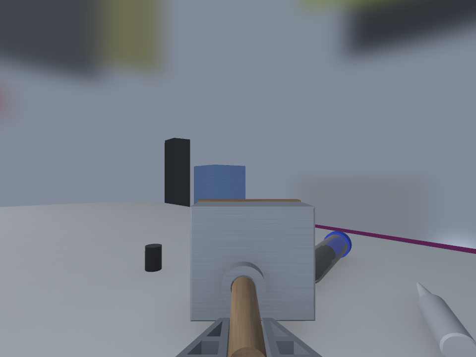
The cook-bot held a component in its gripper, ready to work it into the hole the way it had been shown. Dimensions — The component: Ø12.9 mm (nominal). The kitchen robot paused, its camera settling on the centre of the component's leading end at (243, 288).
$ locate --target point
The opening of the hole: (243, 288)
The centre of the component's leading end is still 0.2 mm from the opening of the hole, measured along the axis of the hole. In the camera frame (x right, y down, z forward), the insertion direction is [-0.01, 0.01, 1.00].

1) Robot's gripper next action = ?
It's lined up and straight, so guide it straight in.

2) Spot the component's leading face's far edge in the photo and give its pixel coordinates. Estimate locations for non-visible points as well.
(244, 300)

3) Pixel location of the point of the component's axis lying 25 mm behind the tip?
(244, 312)

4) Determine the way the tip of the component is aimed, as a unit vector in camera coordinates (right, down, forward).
[0.00, 0.00, 1.00]

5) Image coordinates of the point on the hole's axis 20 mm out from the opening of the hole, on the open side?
(244, 306)

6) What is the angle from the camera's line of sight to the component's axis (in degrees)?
22.8

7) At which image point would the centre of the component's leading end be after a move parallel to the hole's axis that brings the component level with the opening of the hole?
(243, 288)

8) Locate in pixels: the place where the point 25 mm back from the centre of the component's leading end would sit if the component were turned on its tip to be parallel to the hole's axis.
(245, 312)
